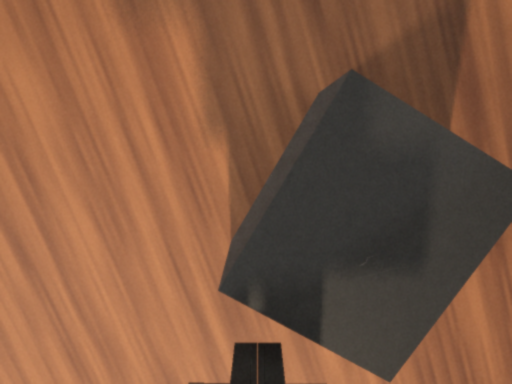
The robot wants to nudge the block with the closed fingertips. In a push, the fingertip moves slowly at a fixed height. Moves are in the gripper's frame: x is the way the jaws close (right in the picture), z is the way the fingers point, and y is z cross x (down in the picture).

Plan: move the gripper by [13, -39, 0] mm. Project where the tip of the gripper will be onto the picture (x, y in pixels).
[298, 268]

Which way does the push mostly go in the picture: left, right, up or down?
up

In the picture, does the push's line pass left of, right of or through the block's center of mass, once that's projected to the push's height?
Left of it

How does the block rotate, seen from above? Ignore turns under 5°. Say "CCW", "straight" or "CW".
CW

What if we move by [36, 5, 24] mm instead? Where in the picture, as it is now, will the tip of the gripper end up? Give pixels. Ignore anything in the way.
[340, 340]

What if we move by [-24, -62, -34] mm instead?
[146, 235]

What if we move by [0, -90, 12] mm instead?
[258, 113]

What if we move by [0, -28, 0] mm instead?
[258, 298]
